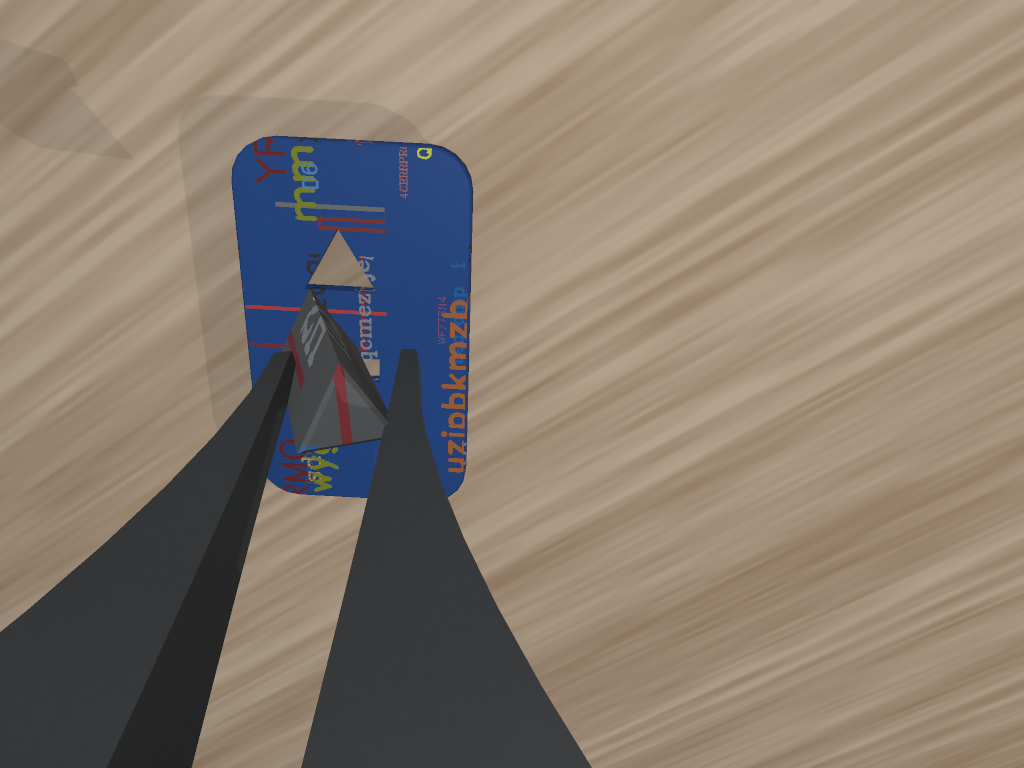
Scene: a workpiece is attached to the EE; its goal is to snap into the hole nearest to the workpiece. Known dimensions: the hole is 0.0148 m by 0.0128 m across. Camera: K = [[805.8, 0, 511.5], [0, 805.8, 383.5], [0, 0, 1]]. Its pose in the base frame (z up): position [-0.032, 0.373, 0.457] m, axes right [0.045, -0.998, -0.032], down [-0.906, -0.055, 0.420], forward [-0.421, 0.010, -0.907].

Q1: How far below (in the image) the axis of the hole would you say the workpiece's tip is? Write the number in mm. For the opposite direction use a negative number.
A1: 0
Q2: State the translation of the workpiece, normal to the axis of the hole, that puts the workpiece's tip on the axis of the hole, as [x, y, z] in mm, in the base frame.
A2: [0.0, 3.6, 0.0]
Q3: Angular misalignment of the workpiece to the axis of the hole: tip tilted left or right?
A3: Left
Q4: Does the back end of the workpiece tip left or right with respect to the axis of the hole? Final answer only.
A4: Right
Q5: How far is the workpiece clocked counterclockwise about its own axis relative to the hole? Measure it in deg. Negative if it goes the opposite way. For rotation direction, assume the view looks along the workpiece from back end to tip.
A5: 4
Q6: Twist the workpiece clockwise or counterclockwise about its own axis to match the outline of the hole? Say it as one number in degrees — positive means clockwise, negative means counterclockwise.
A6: 4
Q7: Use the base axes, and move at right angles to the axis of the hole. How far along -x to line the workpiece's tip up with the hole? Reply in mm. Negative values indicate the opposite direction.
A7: 0
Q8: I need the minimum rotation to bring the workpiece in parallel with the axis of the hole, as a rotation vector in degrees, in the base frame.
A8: [-20, -3, 0]
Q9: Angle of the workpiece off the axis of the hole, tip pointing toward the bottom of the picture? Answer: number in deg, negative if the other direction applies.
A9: 2
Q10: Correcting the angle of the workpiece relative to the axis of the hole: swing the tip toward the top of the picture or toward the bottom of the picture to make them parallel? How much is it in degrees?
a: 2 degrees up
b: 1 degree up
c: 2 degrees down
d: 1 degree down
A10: a
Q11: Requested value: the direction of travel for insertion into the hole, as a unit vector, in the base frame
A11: [0.00, 0.00, -1.00]
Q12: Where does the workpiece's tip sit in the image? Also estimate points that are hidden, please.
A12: (315, 331)
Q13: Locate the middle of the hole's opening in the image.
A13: (339, 270)
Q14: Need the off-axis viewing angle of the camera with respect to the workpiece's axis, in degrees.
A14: 18
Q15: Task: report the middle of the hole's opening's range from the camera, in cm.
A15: 16.7 cm
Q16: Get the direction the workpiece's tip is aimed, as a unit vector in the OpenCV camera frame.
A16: [-0.32, -0.36, 0.88]
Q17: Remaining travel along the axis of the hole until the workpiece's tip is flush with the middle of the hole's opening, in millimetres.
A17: 33 mm
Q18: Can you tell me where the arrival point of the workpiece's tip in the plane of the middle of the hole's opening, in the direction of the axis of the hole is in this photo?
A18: (357, 271)
